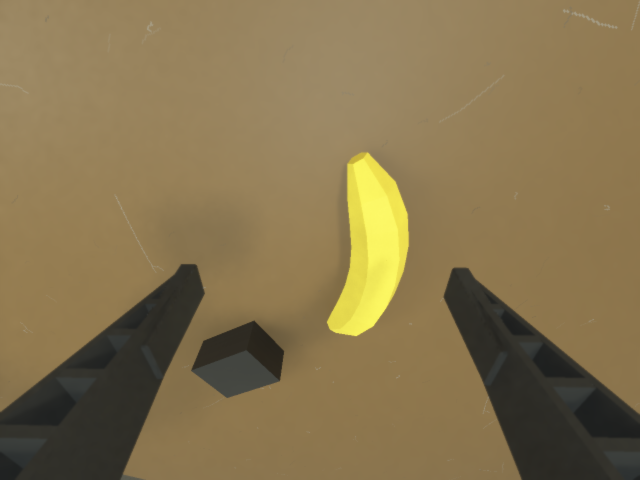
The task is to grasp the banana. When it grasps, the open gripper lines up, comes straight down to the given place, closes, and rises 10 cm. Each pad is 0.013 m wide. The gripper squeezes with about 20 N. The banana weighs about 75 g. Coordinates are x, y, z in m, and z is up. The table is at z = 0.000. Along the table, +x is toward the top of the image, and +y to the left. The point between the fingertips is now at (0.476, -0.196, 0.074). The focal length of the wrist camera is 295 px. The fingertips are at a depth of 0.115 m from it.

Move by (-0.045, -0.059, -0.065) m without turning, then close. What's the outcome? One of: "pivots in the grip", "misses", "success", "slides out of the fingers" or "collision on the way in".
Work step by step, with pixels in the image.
Open fingertips: (341, 267) and (488, 269)
Their height above the table: 0.009 m
Way in: clear.
The fingers overlap it by 0.021 m from their tips.
Width at the pads: 0.034 m
Once gripped, the pads press on it about 5° from head-on.
Weight: about 75 g
Center of mass: (369, 267), 0.005 m horizontally from the middle of where it's gripped
The pads can hold that.
Answer: success

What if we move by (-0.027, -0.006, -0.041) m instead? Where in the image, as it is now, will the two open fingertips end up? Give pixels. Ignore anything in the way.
(248, 267) and (421, 270)

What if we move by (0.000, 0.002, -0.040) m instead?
(226, 226) and (416, 229)
